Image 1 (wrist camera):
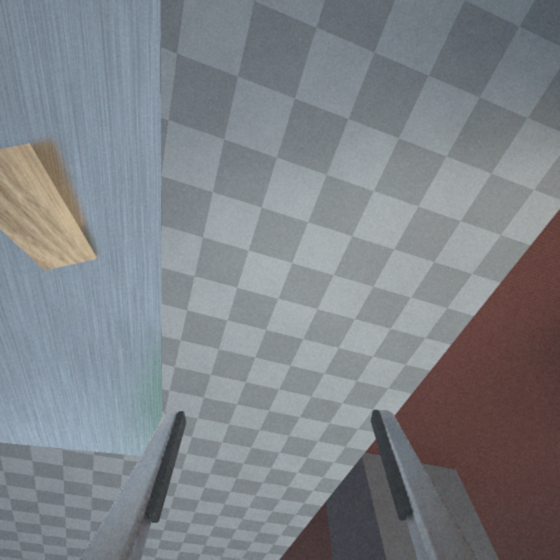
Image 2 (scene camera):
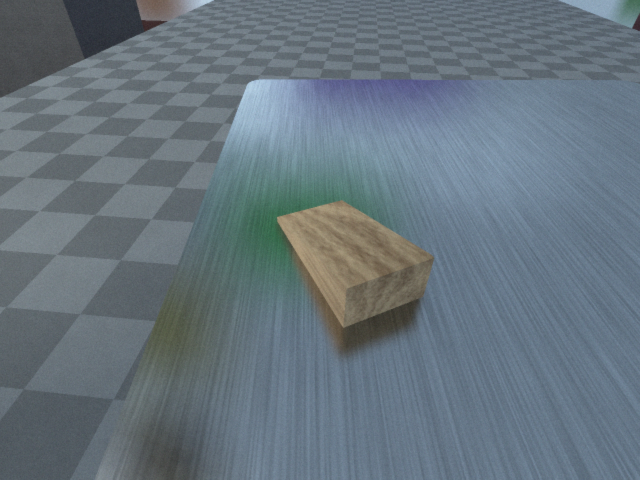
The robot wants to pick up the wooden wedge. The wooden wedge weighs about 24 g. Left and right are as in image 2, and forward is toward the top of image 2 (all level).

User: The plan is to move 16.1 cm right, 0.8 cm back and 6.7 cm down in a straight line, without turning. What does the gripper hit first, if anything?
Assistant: Nothing
